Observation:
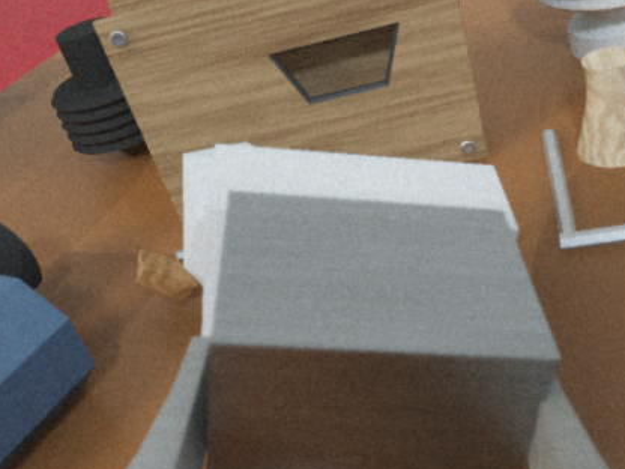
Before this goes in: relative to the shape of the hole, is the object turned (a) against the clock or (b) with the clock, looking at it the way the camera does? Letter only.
b

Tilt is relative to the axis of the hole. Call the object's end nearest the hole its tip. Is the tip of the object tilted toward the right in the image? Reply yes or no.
no

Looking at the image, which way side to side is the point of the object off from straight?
Left
